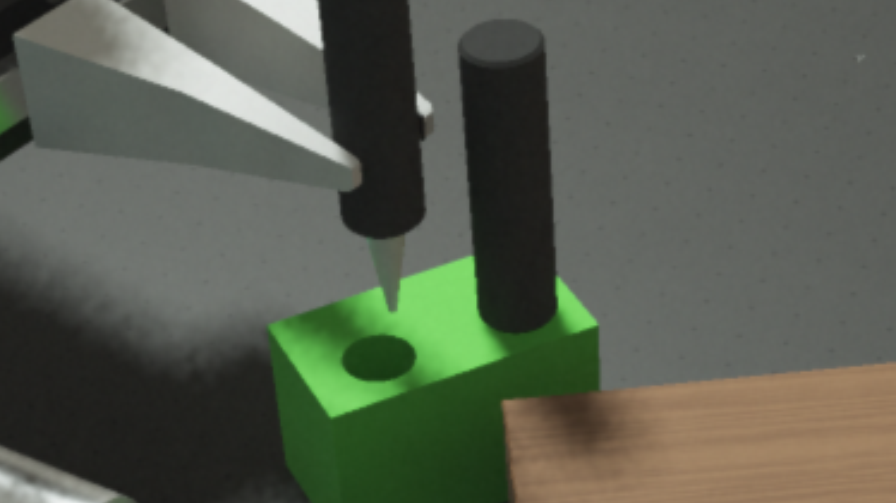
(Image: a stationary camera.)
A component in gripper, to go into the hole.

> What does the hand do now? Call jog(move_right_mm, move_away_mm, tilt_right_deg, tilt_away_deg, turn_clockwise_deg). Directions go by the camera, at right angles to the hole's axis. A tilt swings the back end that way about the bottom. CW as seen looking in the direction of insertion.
jog(-4.3, -2.7, 0, 2, 0)
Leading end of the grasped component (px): (392, 310)
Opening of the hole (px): (378, 358)
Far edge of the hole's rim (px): (376, 334)
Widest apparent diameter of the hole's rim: 75 px
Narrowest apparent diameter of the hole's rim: 47 px
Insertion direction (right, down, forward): [0.08, 0.73, 0.68]
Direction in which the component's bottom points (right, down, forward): [0.07, 0.72, 0.69]
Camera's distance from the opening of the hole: 63.5 cm
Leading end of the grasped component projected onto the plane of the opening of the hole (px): (396, 348)
